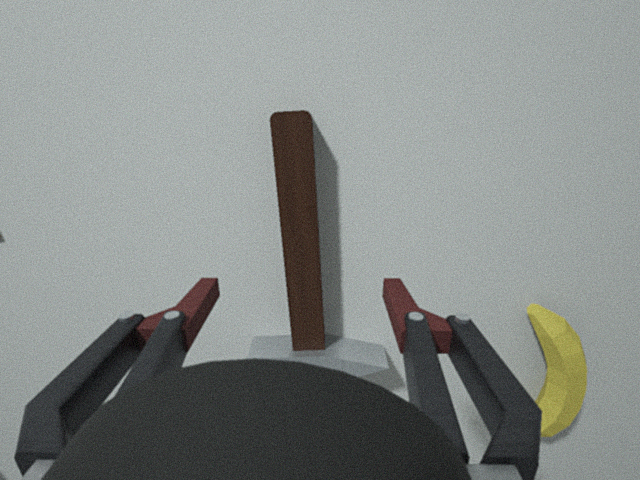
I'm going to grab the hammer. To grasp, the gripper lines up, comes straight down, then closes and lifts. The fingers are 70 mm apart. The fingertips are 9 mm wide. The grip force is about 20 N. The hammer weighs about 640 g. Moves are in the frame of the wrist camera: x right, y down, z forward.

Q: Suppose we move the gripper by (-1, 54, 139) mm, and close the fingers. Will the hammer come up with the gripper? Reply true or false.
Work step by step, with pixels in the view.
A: Open fingertips: (266, 328) and (350, 329)
Their height above the table: 6 mm
Way in: clear.
The fingers overlap it by 15 mm from their tips.
Width at the pads: 26 mm
Once gripped, the pads press on it head-on.
Weight: about 640 g
Center of mass: (305, 348), 15 mm horizontally from the middle of where it's gripped
The pads can hold that.
Answer: true

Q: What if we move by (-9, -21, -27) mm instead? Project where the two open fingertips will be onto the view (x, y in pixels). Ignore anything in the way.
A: (170, 238) and (371, 238)

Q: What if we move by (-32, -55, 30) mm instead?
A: (174, 172) and (309, 172)
